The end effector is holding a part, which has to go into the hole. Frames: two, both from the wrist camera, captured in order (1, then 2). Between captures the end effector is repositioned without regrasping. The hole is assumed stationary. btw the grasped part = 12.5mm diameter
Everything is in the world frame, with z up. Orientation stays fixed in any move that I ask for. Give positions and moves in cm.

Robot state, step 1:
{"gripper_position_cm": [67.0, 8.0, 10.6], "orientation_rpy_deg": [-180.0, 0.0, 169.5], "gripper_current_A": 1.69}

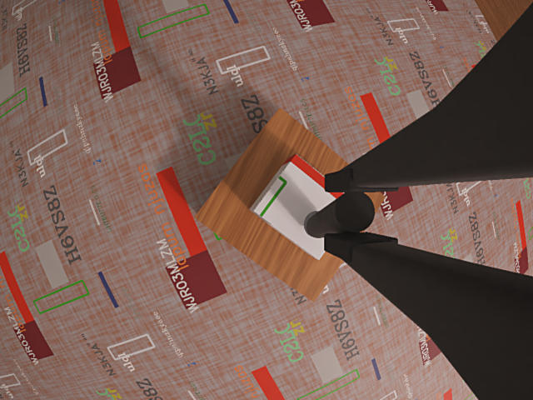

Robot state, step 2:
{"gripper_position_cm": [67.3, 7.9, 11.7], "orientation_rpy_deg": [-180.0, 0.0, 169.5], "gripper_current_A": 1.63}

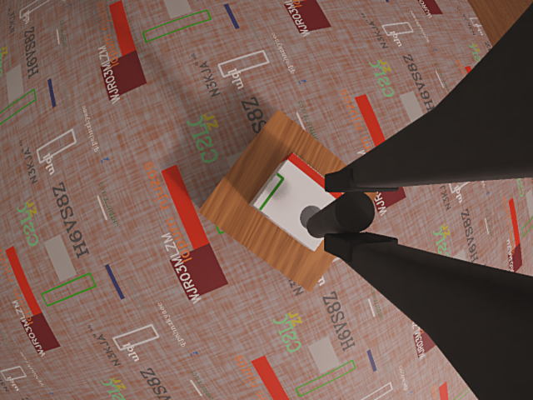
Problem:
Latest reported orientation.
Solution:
[-180.0, 0.0, 169.5]
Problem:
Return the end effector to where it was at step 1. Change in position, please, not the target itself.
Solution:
[-0.3, 0.1, -1.1]
